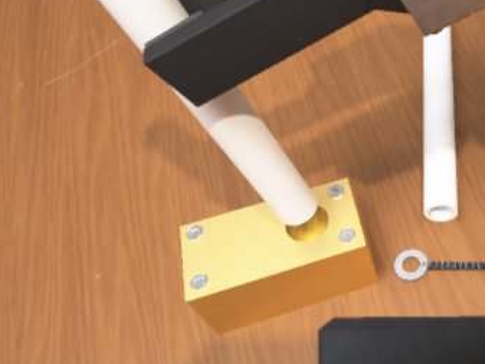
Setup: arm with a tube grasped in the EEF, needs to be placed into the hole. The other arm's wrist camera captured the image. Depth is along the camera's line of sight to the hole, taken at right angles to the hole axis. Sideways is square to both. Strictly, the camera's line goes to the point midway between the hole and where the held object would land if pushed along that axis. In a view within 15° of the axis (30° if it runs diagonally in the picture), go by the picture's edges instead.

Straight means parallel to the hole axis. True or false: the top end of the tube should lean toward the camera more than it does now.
True

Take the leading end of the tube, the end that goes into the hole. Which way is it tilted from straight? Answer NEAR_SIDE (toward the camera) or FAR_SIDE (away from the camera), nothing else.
NEAR_SIDE

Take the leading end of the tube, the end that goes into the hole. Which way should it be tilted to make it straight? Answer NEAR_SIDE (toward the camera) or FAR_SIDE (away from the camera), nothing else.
FAR_SIDE

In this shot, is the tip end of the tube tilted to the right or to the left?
It's tilted to the right.

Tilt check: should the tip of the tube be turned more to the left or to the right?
left

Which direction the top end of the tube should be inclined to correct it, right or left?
It should be inclined to the right.

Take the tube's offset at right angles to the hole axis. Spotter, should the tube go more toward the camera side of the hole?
No

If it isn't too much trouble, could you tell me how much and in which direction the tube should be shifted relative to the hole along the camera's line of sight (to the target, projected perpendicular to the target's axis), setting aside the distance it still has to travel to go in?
2.5 mm away from the camera

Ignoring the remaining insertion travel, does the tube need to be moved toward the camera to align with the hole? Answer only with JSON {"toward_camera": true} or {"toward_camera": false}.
{"toward_camera": false}
